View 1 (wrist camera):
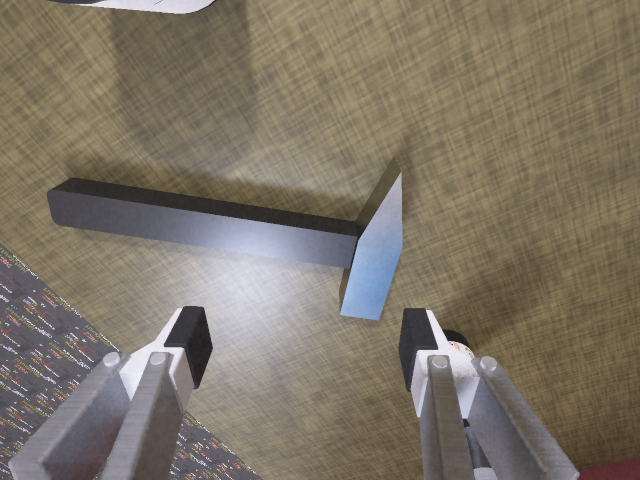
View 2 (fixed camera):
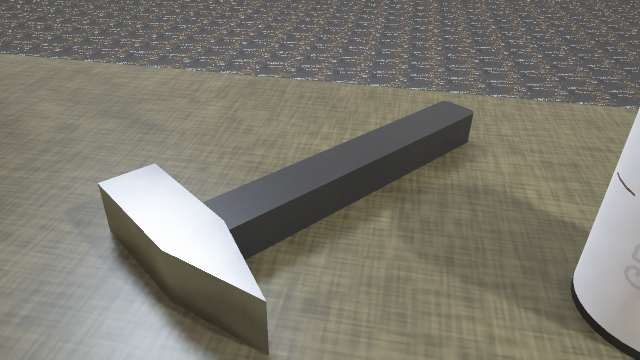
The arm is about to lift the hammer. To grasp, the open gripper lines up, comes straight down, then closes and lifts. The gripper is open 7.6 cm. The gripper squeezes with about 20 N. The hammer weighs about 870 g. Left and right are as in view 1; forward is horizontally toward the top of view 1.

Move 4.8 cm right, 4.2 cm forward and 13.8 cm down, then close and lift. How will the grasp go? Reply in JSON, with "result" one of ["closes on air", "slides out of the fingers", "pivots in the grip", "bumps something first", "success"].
{"result": "closes on air"}
